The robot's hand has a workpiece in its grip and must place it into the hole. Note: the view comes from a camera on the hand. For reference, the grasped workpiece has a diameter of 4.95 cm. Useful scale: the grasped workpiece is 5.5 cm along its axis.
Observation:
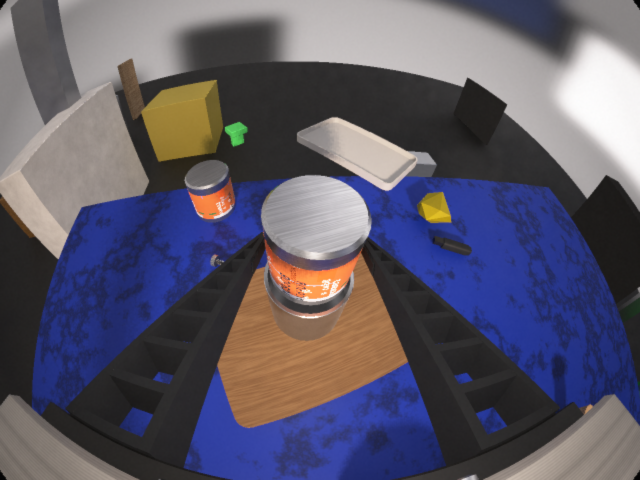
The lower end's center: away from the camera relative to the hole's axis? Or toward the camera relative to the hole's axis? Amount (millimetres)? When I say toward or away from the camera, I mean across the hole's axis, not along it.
Away, 1.6 mm
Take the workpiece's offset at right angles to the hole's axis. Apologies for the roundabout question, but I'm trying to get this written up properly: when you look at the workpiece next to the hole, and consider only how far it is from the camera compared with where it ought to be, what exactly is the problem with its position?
It's too far from the camera
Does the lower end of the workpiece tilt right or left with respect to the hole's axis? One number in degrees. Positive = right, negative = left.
-1
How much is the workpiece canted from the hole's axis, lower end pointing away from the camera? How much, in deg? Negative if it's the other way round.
+1
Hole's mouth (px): (309, 274)
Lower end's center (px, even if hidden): (309, 268)
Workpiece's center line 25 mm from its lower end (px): (312, 246)
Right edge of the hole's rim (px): (350, 277)
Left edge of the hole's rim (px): (268, 269)
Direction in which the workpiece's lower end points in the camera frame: [-0.10, 0.57, 0.81]
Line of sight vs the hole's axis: 28 degrees
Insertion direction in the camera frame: [-0.08, 0.59, 0.80]
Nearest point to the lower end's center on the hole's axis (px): (309, 271)
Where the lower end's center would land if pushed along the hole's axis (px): (309, 272)
